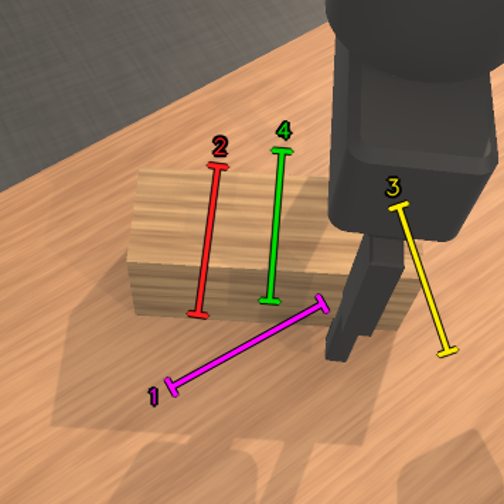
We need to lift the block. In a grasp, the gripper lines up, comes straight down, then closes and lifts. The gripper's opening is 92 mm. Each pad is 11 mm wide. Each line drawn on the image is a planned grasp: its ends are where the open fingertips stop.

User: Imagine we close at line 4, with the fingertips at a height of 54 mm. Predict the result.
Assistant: It's held firmly, and lifts cleanly.
